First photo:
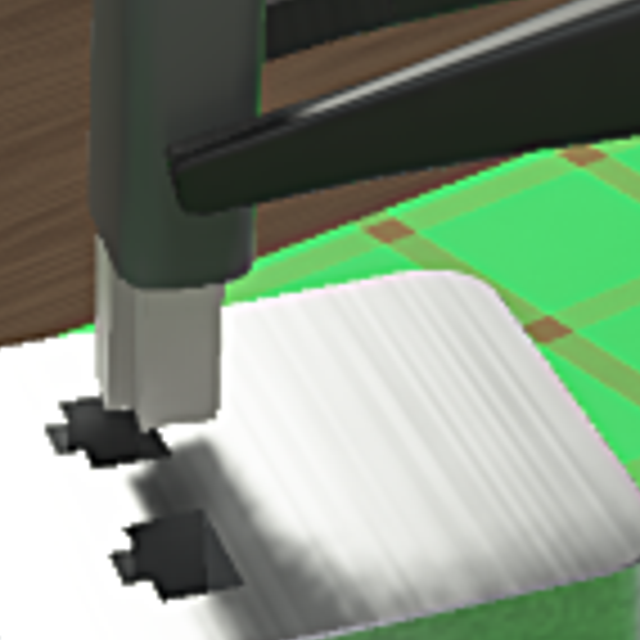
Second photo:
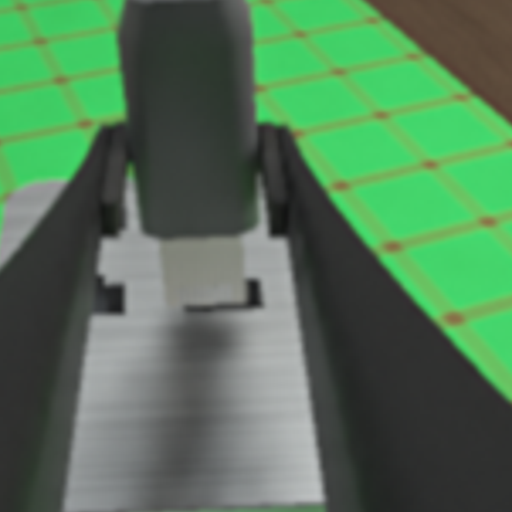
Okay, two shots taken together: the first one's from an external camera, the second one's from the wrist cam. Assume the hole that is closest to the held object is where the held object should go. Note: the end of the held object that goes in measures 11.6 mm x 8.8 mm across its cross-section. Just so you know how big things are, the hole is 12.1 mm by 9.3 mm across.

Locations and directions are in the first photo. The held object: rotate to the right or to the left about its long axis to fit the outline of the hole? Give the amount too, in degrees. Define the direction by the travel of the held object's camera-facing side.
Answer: Right, 3°
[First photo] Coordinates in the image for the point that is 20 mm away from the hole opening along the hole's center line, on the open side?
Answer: [99, 225]
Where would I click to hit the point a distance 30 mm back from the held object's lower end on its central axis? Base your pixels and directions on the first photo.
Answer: [174, 81]
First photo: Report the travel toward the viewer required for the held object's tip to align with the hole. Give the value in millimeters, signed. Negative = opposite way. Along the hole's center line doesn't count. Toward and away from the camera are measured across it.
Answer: -1.8
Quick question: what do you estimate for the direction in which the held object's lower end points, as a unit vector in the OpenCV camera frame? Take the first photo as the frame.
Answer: [-0.09, 0.86, 0.51]
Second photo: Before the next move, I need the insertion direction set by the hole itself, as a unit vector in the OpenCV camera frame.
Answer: [0.01, 0.85, 0.52]
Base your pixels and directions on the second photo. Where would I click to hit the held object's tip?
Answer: [205, 289]
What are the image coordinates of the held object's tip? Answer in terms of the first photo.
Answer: [164, 389]
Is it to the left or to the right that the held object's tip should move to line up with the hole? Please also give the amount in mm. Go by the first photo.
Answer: Left, 4.5 mm
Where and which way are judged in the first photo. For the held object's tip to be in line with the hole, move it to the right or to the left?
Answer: Left
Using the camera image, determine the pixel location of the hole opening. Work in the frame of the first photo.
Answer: [114, 428]
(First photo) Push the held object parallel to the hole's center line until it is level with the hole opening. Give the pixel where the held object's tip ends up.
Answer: [167, 435]
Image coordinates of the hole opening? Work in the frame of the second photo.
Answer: [222, 294]
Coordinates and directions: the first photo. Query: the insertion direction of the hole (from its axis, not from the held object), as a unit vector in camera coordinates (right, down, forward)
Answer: [-0.01, 0.88, 0.48]
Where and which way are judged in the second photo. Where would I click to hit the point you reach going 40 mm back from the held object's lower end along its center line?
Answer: [187, 61]
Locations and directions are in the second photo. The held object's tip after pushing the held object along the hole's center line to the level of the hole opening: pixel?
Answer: [205, 313]
